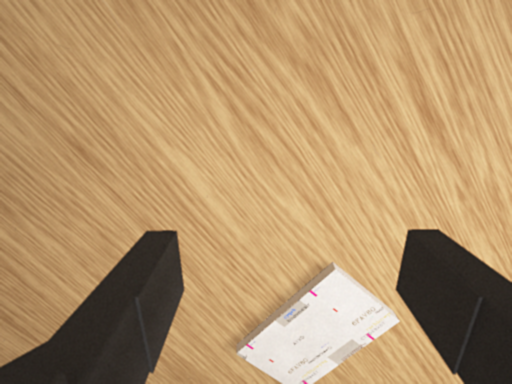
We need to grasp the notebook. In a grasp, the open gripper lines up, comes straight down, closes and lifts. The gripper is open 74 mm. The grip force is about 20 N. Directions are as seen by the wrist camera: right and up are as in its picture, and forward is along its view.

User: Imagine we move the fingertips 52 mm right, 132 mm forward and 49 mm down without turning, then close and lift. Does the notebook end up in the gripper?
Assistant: No

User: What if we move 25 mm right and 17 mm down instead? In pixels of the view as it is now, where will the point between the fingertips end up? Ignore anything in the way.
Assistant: [363, 310]

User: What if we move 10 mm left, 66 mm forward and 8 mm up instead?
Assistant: [258, 218]

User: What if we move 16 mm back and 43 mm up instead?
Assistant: [297, 119]

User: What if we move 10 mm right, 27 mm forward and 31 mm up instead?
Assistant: [304, 174]

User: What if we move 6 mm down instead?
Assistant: [290, 277]

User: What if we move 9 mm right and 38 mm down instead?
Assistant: [317, 372]

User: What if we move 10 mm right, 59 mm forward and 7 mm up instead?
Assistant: [294, 221]
